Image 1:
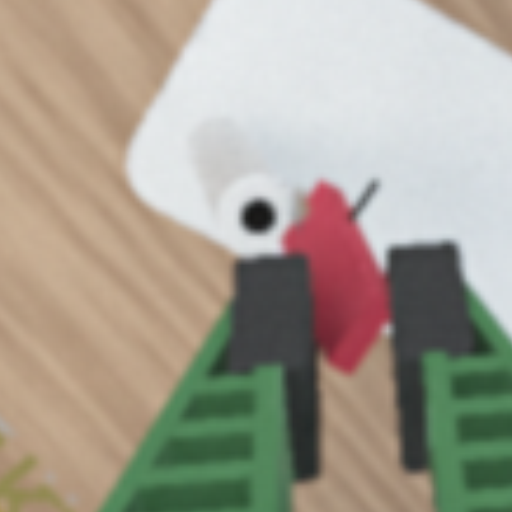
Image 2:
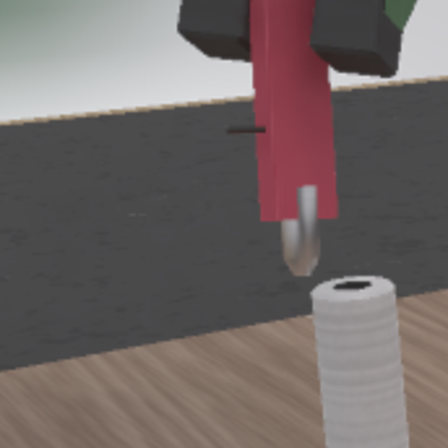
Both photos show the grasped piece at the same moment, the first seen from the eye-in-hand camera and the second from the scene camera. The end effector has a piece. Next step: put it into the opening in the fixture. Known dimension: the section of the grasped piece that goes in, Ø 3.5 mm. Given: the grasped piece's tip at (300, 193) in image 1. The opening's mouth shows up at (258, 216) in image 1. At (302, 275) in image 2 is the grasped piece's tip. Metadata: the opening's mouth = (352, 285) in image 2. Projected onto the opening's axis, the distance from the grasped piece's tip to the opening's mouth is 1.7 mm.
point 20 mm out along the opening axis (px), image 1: (284, 260)
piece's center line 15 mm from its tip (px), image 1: (330, 260)
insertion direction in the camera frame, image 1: [-0.20, -0.15, 0.97]
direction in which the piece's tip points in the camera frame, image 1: [-0.24, -0.37, 0.90]
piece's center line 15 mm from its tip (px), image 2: (293, 115)
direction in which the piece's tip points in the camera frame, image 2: [0.06, 1.00, -0.03]
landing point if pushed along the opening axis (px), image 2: (304, 293)
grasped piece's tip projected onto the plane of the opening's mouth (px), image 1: (298, 190)

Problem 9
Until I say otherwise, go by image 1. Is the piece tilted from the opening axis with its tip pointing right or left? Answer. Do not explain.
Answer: left

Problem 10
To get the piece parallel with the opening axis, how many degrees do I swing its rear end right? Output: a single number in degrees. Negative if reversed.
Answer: -2

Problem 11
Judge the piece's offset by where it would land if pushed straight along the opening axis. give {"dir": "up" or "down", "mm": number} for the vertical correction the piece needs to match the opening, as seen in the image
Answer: {"dir": "down", "mm": 2.4}

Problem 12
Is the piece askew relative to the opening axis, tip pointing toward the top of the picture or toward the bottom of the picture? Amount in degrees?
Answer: 13° up

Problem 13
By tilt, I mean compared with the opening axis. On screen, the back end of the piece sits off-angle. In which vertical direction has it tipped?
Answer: Down

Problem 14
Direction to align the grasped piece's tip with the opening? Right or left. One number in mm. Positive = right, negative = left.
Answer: -4.0

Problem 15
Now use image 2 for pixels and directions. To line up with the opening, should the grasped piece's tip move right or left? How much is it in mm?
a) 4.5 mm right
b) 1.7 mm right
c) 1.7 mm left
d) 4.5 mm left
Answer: a

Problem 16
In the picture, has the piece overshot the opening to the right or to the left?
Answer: It has overshot to the left.

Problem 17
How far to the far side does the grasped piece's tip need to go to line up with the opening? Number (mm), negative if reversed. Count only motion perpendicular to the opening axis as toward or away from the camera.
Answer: 1.0
